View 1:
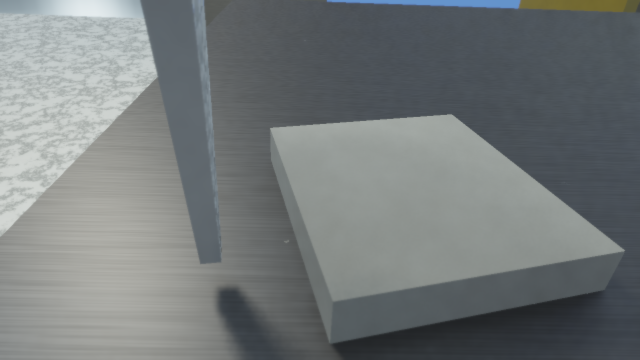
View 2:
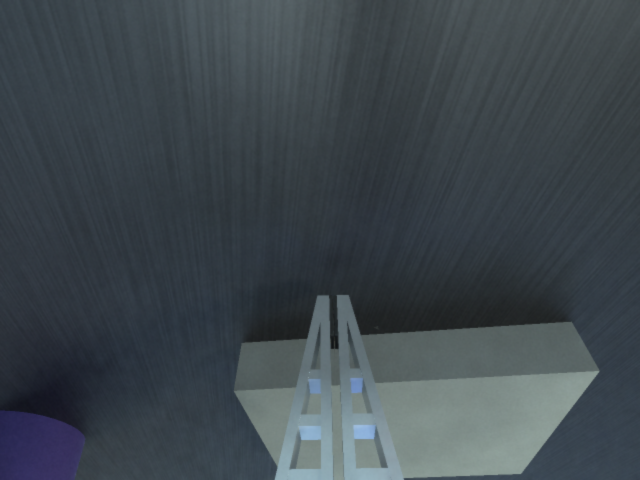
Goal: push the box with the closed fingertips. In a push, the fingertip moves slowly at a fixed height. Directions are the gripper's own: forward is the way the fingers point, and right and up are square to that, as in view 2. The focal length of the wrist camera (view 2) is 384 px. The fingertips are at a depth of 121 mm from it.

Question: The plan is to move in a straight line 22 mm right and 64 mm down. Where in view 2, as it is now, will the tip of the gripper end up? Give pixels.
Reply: (387, 394)

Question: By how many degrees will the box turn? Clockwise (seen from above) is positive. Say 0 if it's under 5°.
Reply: 0

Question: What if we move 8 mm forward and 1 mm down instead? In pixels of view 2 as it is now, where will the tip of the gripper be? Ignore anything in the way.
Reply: (332, 286)

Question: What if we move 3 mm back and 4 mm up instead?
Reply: (333, 302)

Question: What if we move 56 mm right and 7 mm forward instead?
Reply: (505, 280)

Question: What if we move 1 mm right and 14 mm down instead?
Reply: (338, 329)

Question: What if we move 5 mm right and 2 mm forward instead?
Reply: (349, 296)

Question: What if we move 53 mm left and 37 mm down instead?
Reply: (196, 366)

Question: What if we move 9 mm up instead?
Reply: (332, 284)
